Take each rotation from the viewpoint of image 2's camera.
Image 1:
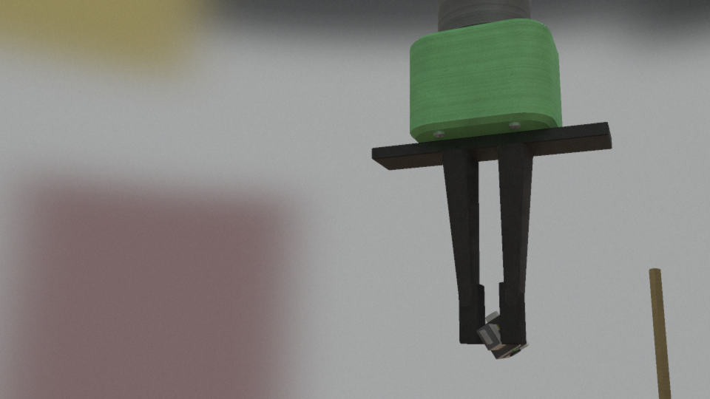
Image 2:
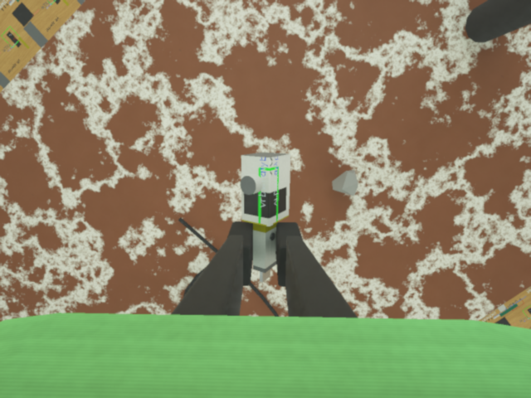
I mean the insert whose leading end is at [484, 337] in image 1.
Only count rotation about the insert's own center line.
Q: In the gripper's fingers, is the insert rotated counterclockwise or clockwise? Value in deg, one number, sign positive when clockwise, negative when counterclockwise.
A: +32
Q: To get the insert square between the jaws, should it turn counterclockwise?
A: Yes
